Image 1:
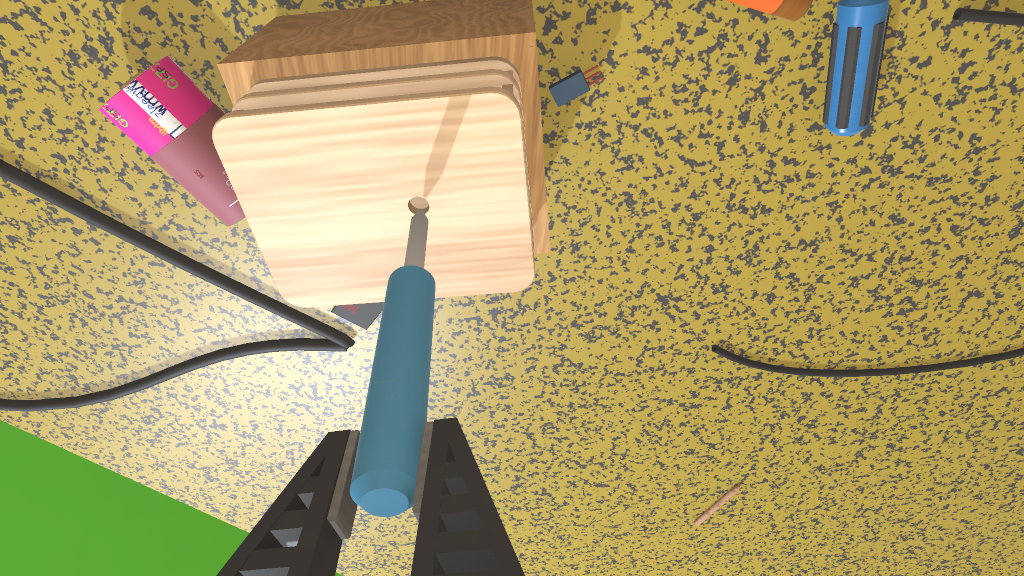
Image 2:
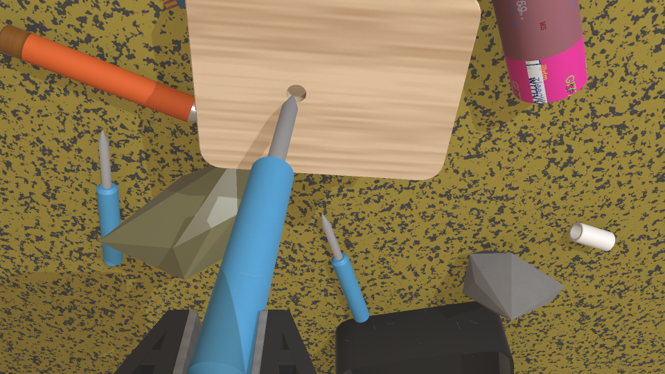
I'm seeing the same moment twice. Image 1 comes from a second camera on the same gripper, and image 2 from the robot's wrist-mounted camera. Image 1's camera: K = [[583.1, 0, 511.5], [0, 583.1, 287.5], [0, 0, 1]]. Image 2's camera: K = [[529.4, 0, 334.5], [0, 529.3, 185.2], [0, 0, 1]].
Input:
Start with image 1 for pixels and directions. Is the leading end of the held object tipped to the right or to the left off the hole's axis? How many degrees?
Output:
3° left
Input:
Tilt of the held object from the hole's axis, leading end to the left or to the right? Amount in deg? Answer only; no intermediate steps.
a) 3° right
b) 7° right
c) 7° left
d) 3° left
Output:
d
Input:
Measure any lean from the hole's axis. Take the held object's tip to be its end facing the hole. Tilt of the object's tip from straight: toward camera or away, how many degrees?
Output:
Away, 4°
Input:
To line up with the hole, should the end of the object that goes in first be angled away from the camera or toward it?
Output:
toward
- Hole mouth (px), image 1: [418, 206]
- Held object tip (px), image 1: [421, 209]
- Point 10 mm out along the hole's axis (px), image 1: [414, 223]
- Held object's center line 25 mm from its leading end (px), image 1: [415, 253]
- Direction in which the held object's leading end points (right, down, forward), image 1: [-0.07, -0.57, 0.82]
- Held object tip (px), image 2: [293, 95]
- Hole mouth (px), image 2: [296, 93]
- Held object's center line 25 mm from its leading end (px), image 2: [281, 141]
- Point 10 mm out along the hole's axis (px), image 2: [294, 109]
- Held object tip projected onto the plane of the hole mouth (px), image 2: [293, 92]
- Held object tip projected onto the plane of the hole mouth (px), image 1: [421, 206]
